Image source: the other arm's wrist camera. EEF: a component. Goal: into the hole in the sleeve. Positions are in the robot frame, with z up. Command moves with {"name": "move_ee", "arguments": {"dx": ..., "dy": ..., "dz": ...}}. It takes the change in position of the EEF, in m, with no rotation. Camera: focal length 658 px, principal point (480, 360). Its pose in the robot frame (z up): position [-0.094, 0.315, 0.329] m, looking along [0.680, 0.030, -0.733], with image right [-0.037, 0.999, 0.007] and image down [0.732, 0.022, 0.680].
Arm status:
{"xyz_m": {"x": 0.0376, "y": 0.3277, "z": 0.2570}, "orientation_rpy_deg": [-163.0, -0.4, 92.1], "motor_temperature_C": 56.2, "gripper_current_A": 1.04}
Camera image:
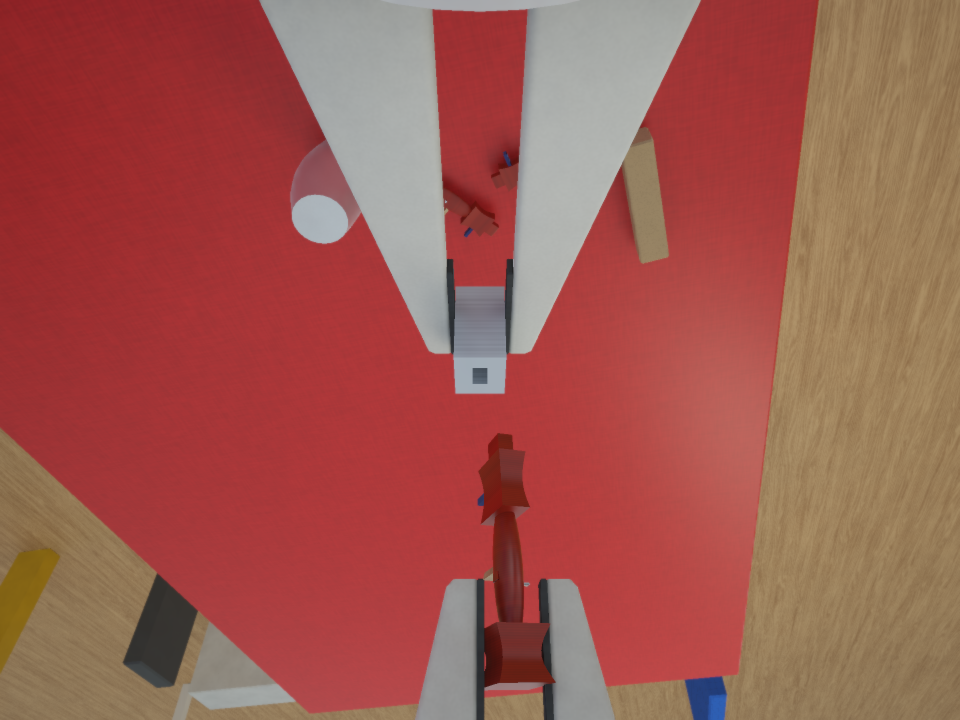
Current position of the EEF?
{"x": 0.0376, "y": 0.3277, "z": 0.2570}

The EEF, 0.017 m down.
{"name": "move_ee", "arguments": {"dx": 0.0000, "dy": 0.0000, "dz": -0.0170}}
